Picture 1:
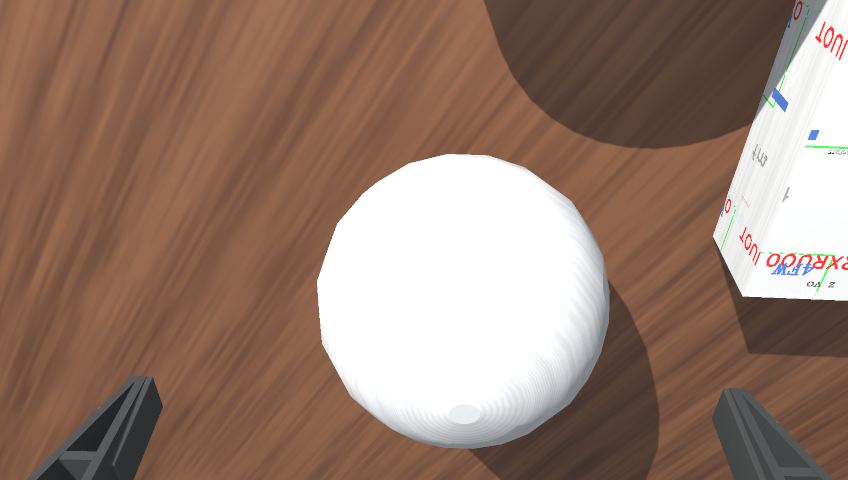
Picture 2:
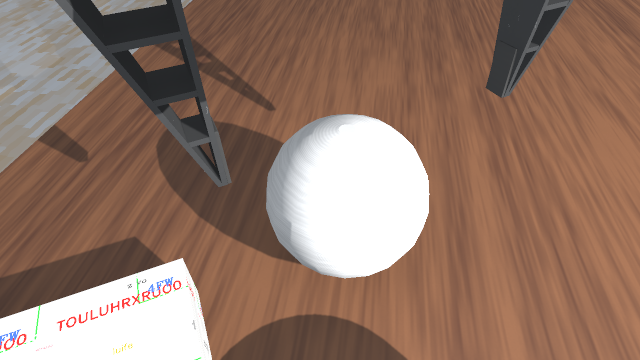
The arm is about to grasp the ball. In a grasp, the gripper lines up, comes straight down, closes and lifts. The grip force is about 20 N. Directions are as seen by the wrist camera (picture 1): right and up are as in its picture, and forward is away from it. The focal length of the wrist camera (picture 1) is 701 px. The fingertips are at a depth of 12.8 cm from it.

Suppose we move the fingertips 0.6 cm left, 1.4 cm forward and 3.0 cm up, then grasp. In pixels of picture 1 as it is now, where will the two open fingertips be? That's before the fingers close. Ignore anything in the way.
(154, 228) and (655, 237)

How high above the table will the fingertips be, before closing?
4.1 cm

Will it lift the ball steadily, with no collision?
No

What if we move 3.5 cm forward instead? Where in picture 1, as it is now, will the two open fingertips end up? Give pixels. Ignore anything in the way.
(215, 359) and (653, 367)

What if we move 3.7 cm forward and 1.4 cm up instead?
(217, 300) and (650, 308)
